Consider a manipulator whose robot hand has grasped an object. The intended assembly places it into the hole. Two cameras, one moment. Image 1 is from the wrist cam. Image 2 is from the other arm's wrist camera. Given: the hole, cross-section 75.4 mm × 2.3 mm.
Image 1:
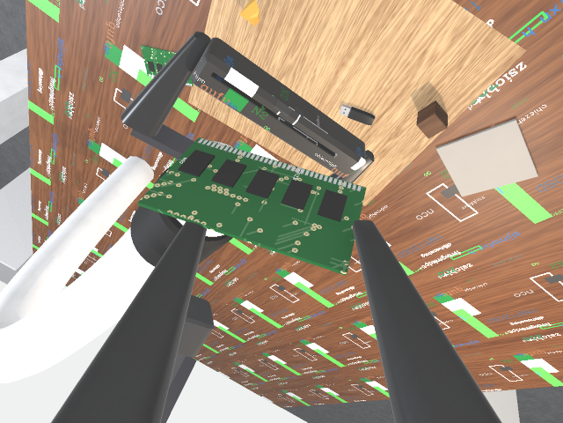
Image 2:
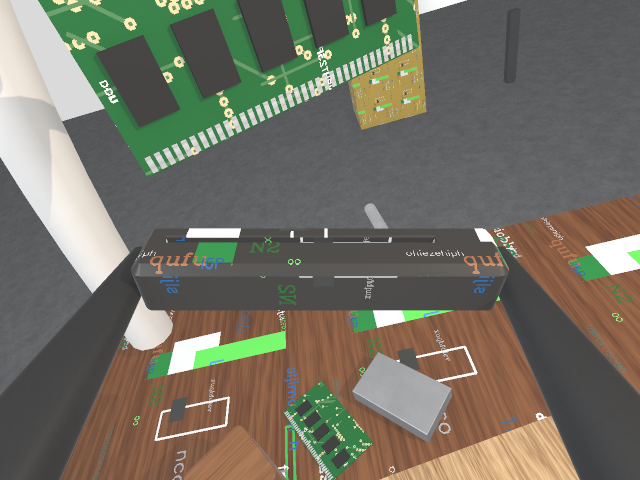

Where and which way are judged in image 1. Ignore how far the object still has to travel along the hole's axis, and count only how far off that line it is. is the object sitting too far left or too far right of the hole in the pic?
too far right
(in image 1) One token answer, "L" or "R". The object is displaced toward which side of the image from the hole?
R
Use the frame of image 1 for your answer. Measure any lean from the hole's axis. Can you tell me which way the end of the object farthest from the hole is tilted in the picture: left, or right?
Left
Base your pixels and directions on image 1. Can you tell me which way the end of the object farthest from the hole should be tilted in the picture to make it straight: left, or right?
Right
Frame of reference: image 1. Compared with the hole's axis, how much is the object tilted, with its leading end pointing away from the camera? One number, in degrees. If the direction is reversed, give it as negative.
+9
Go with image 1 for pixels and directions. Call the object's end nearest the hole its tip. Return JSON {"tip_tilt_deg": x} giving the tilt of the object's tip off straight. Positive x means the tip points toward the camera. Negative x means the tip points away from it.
{"tip_tilt_deg": -9}
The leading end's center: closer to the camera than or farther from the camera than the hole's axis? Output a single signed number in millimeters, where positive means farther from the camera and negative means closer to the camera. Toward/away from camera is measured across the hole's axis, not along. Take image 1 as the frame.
-6.3
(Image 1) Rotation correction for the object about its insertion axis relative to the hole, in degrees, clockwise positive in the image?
+31
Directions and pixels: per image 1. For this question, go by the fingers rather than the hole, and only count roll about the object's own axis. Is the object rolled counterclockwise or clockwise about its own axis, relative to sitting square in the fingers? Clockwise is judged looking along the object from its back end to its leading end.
clockwise
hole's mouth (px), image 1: (279, 119)
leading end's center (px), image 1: (279, 162)
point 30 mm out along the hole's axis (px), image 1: (271, 162)
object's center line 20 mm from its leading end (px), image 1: (263, 191)
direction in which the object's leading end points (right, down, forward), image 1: [0.31, -0.65, 0.69]
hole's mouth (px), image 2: (300, 239)
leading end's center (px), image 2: (296, 105)
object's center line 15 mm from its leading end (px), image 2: (275, 37)
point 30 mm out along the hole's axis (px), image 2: (296, 139)
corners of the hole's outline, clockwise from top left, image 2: (170, 236), (430, 236), (432, 241), (167, 241)
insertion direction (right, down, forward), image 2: [0.00, 0.77, 0.64]
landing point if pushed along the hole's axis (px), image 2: (301, 223)
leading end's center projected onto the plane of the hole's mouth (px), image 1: (288, 109)
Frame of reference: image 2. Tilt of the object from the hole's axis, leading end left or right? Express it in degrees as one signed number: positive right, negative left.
+15
